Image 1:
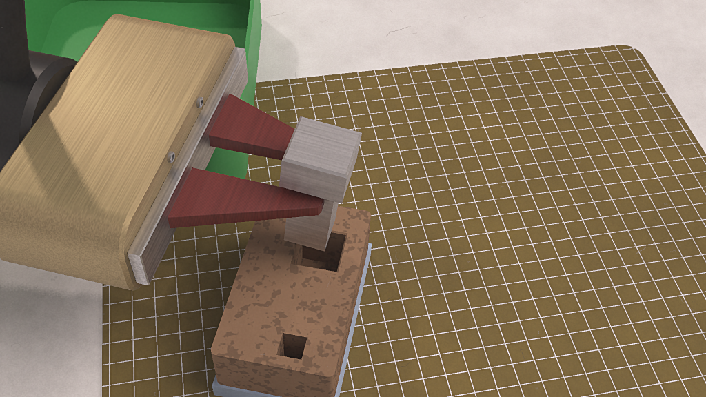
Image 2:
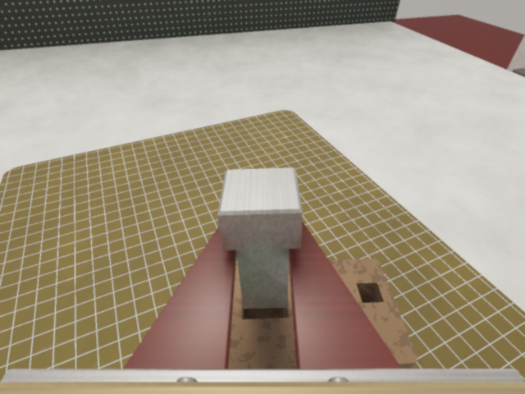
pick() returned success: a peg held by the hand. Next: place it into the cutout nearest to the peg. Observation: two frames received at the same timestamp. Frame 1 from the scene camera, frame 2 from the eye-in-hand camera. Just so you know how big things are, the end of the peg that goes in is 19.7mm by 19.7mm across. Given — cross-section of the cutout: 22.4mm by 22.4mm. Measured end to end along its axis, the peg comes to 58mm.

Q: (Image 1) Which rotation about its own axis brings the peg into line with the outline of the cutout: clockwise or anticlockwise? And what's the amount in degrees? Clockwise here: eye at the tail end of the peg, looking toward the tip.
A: 3° anticlockwise
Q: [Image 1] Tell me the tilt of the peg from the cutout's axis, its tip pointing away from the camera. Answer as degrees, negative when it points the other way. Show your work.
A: If it were straight, the peg would be seen about 37° from end-on
It's seen about 38° from end-on
Its tail end leans 38 - 37 = 1° further from the camera, so its tip points nearer to the camera
Final answer: -1
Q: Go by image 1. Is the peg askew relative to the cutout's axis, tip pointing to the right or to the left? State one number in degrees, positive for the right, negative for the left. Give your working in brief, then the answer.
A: Tip at (309, 229)
50 mm back along its center line: (321, 157)
If it were straight, that would be at (309, 158)
The difference has a component of 12.0 px to the right
At about 2.37 px/mm, that's 12.0 / 2.37 = 5.1 mm
Its tail end leans asin(5.1 / 50) = 6° that way, so its tip points to the left
Final answer: -6
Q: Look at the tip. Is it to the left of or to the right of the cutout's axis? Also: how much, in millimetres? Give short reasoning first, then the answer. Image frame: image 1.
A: Tip at (309, 229), cutout at (318, 248)
Gap along the axis ≈ 13.8 mm
Pushed straight in, it lands at (310, 246)
Its miss has a component of 8.8 px to the left
Scale that way ≈ 2.07 px/mm
Offset = 8.8 / 2.07 = 4.3 mm
Final answer: 4.3 mm left
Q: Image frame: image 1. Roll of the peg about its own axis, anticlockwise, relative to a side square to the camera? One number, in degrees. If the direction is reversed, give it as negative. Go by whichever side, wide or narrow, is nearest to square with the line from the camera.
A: -9
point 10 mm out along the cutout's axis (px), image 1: (318, 235)
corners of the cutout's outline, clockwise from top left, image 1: (301, 226), (346, 234), (336, 271), (290, 262)
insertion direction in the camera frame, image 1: [-0.04, 0.64, 0.77]
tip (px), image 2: (265, 289)
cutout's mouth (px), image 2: (264, 296)
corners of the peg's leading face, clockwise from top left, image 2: (245, 273), (285, 272), (287, 307), (243, 308)
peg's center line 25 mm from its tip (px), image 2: (263, 252)
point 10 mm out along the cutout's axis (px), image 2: (264, 285)
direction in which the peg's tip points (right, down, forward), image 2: [0.04, 0.80, 0.59]
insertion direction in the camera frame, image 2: [0.00, 0.75, 0.67]
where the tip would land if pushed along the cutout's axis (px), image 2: (265, 304)
